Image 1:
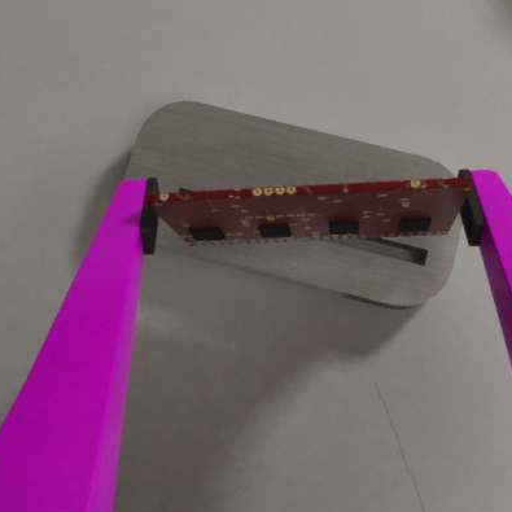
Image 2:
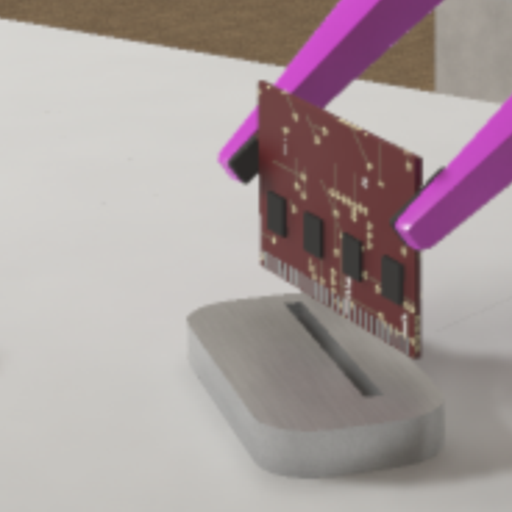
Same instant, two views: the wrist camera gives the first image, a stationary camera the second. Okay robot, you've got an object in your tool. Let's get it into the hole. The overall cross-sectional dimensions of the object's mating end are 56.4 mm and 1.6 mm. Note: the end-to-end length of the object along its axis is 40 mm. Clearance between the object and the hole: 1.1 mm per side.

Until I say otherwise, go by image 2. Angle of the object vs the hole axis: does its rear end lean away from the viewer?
No

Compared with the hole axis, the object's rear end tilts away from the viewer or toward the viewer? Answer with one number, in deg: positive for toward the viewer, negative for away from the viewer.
4.8

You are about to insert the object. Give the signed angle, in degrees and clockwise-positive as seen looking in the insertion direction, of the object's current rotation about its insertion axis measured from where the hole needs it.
-16.2°

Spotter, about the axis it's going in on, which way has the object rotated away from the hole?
Counterclockwise

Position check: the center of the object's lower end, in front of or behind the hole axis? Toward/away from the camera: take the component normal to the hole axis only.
Behind

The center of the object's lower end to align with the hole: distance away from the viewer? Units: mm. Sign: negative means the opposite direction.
-5

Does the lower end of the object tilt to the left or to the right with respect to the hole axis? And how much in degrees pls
Left, 1.1°
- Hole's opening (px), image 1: x=300, y=226
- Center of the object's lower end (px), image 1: x=316, y=237
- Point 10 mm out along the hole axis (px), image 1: x=300, y=217
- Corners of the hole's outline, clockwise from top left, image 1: x=179, y=187, x=428, y=250, x=424, y=265, x=175, y=202
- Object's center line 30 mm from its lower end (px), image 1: x=308, y=203
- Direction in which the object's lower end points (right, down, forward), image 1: [0.11, 0.23, 0.97]
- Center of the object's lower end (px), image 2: x=336, y=310
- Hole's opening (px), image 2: x=330, y=346
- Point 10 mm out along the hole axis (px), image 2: x=329, y=297
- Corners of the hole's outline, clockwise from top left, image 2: x=283, y=303, x=301, y=301, x=384, y=395, x=364, y=397
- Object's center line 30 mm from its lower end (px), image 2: x=335, y=166
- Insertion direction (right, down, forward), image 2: [0.01, 0.97, 0.23]
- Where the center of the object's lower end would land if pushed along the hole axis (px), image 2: x=337, y=338
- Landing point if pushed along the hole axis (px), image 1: x=315, y=241

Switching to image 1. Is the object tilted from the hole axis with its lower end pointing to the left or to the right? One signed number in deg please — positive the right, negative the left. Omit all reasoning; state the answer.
4.7

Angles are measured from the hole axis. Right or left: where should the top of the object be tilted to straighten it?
right
